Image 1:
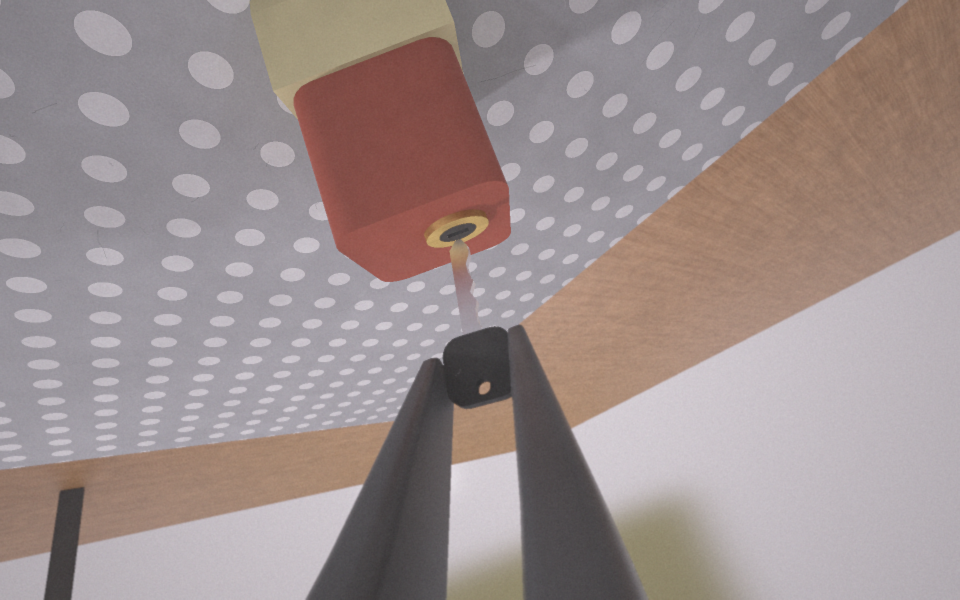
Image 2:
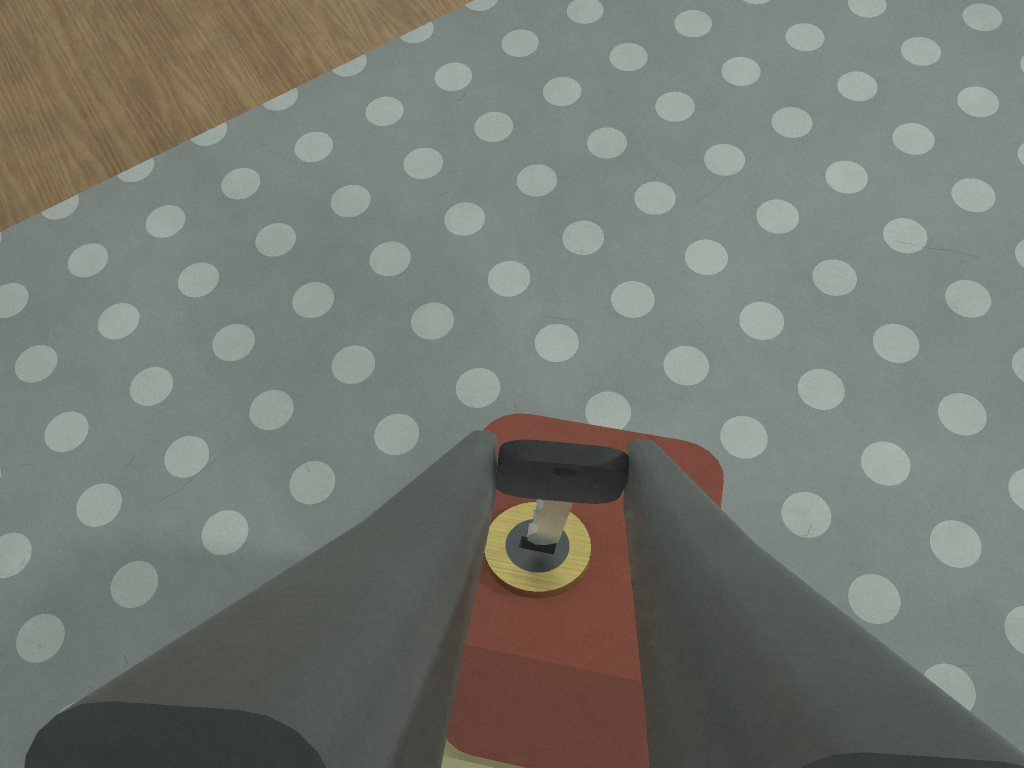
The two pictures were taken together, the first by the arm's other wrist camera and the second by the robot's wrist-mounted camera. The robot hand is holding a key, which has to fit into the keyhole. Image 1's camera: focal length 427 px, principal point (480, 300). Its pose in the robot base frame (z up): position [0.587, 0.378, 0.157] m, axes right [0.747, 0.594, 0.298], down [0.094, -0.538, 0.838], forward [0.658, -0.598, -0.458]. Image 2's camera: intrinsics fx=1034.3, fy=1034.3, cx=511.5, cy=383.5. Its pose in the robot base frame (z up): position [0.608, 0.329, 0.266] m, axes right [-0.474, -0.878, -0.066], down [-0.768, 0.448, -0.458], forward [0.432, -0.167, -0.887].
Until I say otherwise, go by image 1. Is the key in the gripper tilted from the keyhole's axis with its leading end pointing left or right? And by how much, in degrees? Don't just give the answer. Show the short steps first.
Leading end at (459, 242)
50 mm back along its center line: (486, 396)
If it were straight, that would be at (515, 397)
The difference has a component of 25.2 px left
At about 3.7 px/mm, that's 25.2 / 3.7 = 6.8 mm
Its back end leans asin(6.8 / 50) = 8° that way, so its leading end points right
=> Right, 8°

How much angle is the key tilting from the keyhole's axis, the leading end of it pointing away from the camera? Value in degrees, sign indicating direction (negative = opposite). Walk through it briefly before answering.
If it were straight, the key would be seen about 71° from end-on
It's seen about 51° from end-on
Its back end leans 71 - 51 = 20° toward the camera, so its leading end points away from the camera
=> 20

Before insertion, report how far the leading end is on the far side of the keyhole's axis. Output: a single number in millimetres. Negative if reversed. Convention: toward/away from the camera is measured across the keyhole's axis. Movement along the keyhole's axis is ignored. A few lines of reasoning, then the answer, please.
Image 1: leading end at (459, 242), keyhole at (458, 232)
Image 2: leading end at (540, 539), keyhole at (537, 545)
Let g be the gap along the axis, d the offset away from image 1's camera, and s the offset to the right in image 1
s ≈ -0.7 mm
In image 1 it looks 2.8 mm out along the axis: 0.94 g + 0.35 d = 2.8
In image 2 it looks 1.2 mm out along the axis: 0.56 g + 0.81 d + 0.17 s = 1.2
Solving: g = 3.2 mm, d = -0.6 mm
=> -0.6

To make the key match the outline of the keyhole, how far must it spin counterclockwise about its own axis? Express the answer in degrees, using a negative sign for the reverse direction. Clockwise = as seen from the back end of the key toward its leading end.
-9
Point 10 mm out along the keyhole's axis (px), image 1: (468, 261)
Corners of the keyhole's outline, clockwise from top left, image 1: (446, 235), (467, 227), (468, 230), (448, 237)
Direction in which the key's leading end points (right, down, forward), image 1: [-0.16, -0.85, 0.51]
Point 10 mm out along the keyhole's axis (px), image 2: (538, 514)
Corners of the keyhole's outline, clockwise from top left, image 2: (521, 536), (556, 542), (553, 554), (518, 547)
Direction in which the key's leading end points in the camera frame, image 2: [-0.05, 0.38, 0.93]
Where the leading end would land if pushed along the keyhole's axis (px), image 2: (540, 548)
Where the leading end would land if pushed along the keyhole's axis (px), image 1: (455, 232)

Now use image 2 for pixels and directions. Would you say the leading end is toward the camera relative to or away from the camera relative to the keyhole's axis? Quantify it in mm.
Toward, 0.8 mm

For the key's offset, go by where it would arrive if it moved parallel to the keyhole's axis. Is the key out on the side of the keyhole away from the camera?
No
